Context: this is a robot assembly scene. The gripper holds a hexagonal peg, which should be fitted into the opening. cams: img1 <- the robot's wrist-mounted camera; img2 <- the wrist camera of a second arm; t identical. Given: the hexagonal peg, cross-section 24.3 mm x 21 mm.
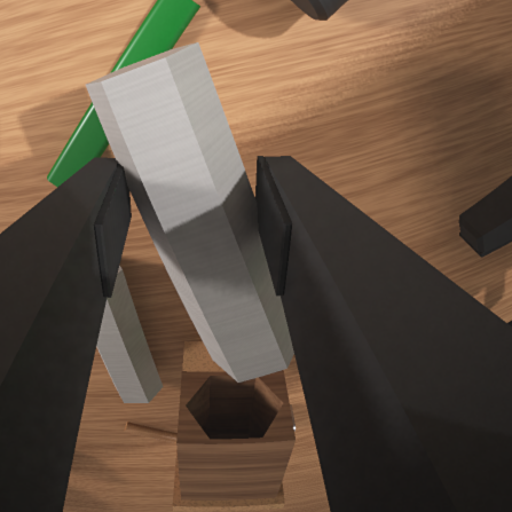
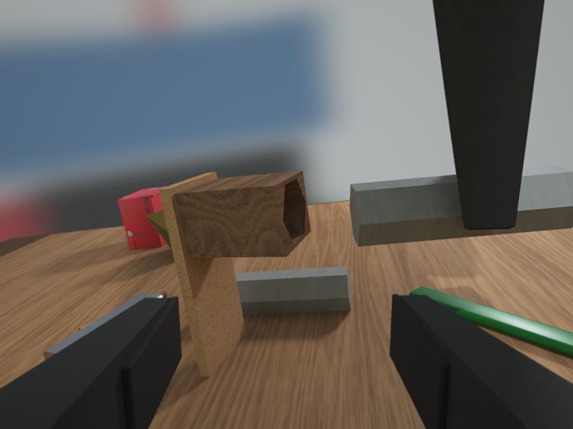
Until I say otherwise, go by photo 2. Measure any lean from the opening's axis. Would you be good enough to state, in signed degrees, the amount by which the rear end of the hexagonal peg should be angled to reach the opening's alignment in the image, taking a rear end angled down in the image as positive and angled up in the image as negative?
+2°
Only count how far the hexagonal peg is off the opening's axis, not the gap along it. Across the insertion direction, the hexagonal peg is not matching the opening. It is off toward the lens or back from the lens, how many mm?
Toward the lens, 4.2 mm.
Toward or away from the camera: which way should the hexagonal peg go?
Away from the camera
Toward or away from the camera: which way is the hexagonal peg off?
Toward the camera
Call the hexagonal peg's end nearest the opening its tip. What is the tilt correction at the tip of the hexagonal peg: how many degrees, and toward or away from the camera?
20° away from the camera
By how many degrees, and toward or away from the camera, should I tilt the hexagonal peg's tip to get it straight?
20 degrees, away from the camera.
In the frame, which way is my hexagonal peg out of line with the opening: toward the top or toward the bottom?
bottom
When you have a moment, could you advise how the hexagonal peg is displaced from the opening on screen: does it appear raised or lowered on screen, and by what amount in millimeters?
Lowered, 2.7 mm
